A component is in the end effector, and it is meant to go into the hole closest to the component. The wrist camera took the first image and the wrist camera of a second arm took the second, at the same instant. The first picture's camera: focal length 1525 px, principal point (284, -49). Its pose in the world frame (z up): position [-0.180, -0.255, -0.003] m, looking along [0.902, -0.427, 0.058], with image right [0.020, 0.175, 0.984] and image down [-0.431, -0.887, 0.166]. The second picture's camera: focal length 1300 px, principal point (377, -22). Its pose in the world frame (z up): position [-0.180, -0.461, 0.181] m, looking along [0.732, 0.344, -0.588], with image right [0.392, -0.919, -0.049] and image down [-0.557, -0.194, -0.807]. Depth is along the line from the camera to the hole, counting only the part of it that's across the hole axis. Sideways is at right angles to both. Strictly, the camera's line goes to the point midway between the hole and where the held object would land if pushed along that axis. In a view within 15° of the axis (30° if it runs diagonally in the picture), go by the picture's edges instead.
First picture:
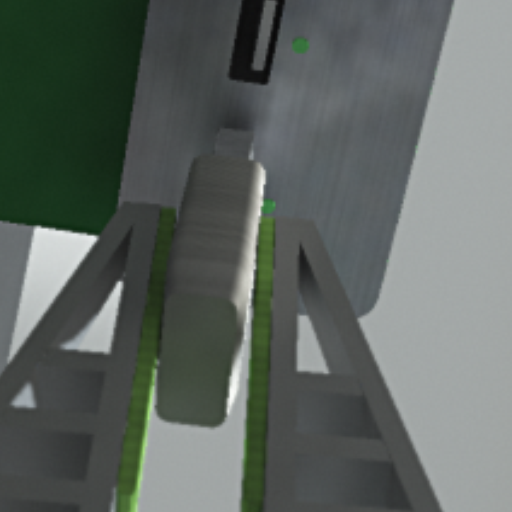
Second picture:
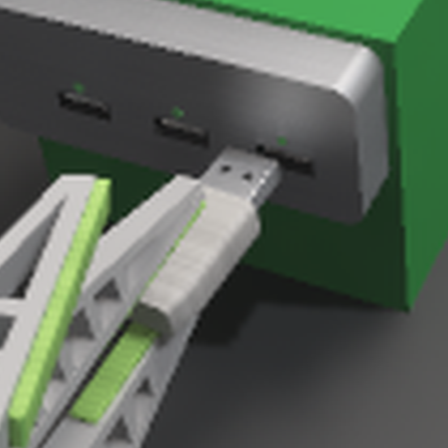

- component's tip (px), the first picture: (231, 173)
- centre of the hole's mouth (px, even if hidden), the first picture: (225, 198)
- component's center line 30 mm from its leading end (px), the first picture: (205, 311)
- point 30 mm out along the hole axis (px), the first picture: (210, 361)
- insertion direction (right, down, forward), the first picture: [0.02, -0.43, 0.90]
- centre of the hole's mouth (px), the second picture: (285, 160)
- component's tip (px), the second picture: (255, 161)
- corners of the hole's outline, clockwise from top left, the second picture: (255, 143), (313, 159), (315, 177), (258, 161)
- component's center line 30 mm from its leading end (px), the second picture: (165, 274)
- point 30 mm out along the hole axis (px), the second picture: (209, 272)
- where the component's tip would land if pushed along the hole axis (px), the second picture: (260, 153)
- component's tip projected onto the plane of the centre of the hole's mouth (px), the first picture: (232, 162)
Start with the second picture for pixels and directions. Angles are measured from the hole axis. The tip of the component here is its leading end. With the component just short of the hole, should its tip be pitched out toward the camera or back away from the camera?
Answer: Back away from the camera
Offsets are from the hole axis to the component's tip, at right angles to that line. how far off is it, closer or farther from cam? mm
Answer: farther, 3 mm
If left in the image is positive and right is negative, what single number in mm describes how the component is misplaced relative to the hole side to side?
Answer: +5 mm
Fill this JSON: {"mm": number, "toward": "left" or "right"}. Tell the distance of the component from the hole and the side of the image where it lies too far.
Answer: {"mm": 5, "toward": "left"}
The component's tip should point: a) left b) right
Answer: a
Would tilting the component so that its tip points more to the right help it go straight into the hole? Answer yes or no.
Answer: no
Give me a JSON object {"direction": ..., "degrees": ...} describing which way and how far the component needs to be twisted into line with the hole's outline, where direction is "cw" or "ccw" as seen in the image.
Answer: {"direction": "cw", "degrees": 4}
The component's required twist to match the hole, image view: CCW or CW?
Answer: CW
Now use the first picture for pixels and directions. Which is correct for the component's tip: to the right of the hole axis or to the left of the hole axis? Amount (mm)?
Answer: right, 1 mm
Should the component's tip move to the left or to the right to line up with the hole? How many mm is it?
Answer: left, 1 mm
